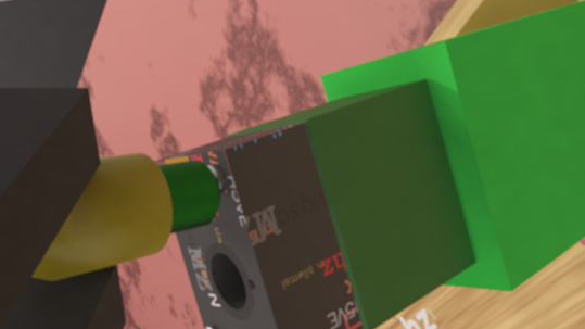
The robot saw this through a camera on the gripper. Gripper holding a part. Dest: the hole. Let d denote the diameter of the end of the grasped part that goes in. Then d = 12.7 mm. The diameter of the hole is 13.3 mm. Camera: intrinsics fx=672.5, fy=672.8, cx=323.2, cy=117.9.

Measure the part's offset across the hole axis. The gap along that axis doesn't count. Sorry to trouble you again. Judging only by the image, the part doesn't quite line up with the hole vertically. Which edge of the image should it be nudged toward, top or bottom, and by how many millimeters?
Bottom, 18.6 mm

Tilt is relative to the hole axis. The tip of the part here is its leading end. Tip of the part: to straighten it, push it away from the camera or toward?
Toward

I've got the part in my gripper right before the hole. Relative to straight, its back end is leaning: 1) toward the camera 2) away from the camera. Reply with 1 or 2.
1

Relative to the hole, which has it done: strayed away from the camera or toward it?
toward

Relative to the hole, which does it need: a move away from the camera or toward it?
away
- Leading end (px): x=206, y=191
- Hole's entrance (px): x=228, y=281
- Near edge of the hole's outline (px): x=242, y=276
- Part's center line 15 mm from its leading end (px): x=137, y=204
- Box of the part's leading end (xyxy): [192, 168, 220, 214]
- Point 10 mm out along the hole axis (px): x=189, y=300
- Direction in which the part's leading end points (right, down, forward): [0.68, -0.08, 0.72]
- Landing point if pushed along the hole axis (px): x=235, y=180
